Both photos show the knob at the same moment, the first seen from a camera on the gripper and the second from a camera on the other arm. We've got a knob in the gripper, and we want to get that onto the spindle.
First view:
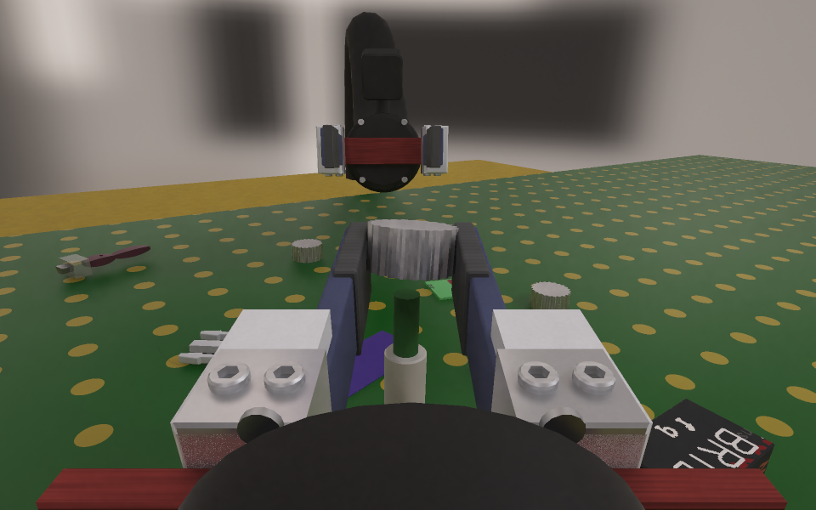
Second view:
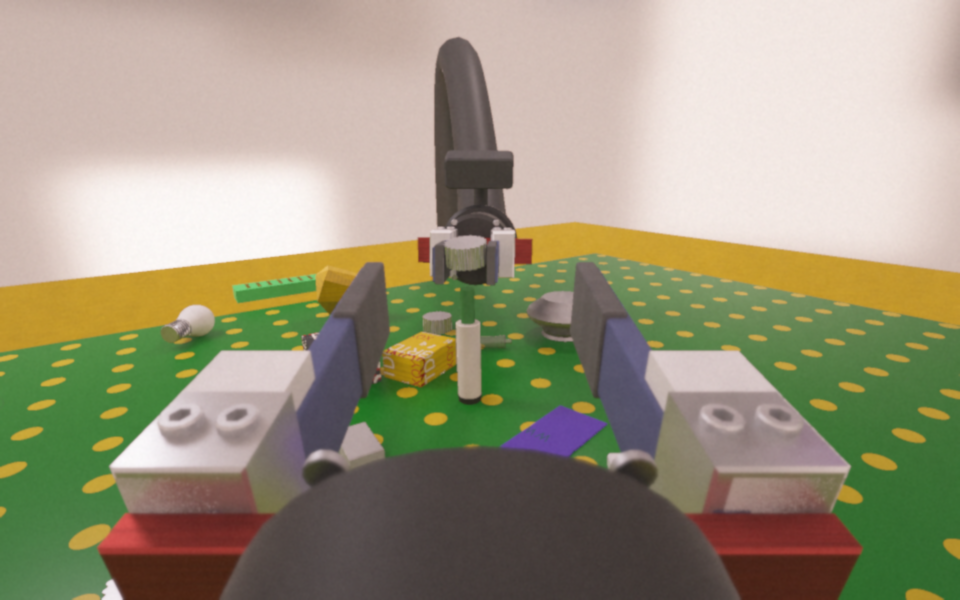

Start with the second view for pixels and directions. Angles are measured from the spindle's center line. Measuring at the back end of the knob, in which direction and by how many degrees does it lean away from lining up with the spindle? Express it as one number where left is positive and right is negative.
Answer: +3°
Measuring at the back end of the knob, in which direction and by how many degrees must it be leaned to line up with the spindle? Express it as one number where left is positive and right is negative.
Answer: -3°
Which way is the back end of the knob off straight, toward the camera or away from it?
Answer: Toward the camera, by 9°.
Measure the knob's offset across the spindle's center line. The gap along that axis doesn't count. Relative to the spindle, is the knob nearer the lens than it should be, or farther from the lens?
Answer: Farther
